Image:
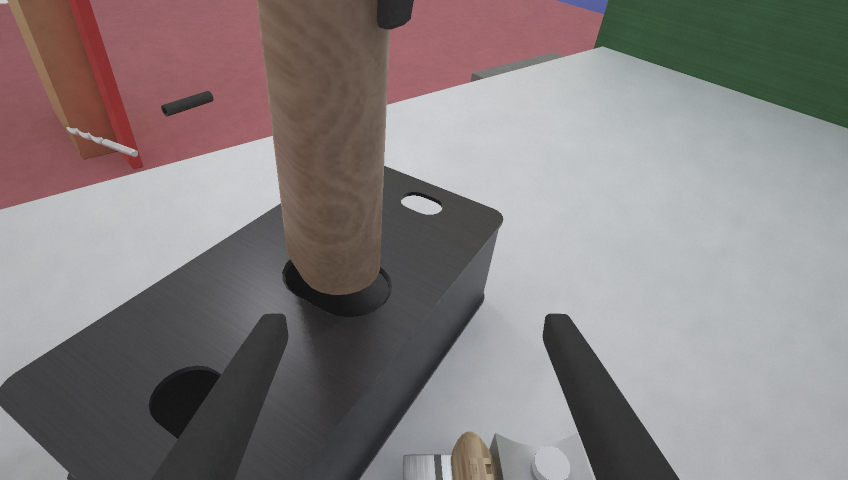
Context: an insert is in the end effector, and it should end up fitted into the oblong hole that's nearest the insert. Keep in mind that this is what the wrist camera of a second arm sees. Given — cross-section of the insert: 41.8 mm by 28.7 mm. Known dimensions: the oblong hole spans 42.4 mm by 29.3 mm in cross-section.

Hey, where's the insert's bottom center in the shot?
(332, 256)
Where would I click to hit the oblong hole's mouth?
(336, 278)
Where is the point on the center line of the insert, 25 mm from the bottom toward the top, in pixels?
(330, 201)
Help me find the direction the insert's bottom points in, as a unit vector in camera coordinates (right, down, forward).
[-0.08, 0.78, 0.62]
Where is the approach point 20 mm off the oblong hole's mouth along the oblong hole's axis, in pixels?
(335, 238)
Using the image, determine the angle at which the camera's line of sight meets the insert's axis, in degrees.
48
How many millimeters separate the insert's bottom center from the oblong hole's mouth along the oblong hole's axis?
9.4 mm
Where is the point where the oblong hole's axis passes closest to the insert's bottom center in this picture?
(336, 260)
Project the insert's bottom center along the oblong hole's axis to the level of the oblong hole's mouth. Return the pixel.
(333, 274)
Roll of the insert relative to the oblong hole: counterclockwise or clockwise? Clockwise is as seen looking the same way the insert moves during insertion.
Clockwise
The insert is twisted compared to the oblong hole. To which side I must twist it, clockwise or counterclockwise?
Counterclockwise
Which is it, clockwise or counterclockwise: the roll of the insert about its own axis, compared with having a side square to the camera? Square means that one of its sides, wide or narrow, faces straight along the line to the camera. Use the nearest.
Counterclockwise
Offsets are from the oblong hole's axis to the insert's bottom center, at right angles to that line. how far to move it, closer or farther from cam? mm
closer, 2.7 mm
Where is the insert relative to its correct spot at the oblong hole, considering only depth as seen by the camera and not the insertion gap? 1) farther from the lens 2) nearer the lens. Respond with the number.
1
